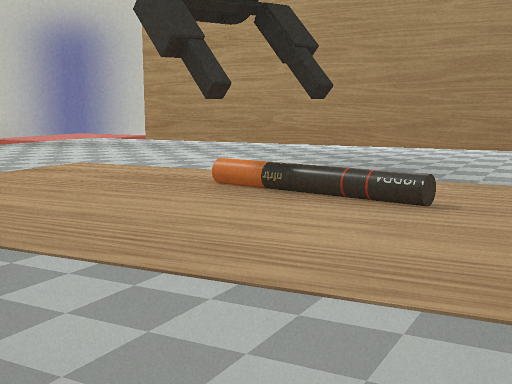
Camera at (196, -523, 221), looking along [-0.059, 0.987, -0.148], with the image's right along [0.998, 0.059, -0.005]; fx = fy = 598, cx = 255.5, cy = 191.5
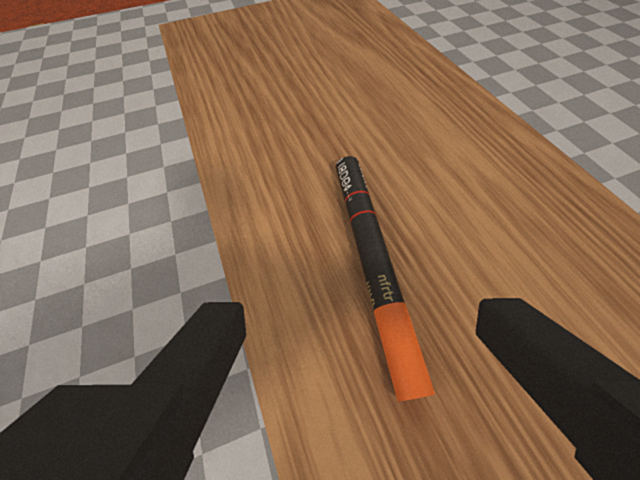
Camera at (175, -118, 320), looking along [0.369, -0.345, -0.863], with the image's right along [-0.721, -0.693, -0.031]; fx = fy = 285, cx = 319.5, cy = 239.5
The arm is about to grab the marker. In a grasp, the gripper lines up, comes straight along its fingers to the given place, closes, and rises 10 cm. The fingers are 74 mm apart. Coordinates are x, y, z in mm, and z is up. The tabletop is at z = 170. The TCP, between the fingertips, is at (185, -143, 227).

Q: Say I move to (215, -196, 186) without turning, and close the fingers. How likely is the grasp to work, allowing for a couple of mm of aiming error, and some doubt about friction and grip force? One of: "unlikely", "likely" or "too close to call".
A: unlikely
